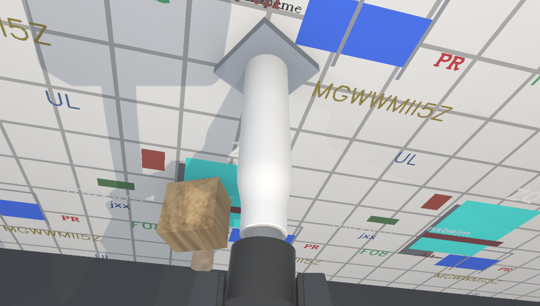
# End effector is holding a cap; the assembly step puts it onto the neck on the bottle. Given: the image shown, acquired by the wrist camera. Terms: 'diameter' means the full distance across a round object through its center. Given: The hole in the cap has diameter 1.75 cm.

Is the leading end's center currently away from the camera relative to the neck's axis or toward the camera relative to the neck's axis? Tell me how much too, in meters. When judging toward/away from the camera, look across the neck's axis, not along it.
0.0000 m

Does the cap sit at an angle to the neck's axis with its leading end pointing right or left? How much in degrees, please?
right, 3°

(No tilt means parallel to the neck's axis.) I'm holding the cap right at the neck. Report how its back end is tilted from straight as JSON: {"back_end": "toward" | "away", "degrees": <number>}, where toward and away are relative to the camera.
{"back_end": "away", "degrees": 2}
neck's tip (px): [263, 235]
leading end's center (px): [263, 250]
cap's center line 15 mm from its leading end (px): [260, 295]
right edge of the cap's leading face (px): [295, 251]
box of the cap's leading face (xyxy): [231, 235, 295, 262]
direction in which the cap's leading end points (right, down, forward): [0.05, -0.78, 0.62]
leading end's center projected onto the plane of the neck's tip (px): [263, 235]
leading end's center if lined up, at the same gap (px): [263, 250]
